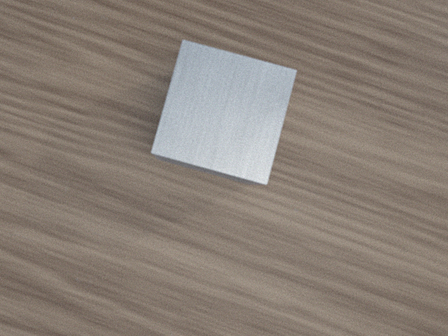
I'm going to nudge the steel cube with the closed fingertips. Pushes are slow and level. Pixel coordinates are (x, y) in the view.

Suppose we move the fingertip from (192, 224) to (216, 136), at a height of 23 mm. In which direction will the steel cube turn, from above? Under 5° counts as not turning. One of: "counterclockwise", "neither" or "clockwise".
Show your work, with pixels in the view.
In the view, it goes mostly up.
The center of mass is at (219, 119).
The push's line passes through the center of mass.
Pushing up, through the center of mass, slides it with almost no turn.
Answer: neither
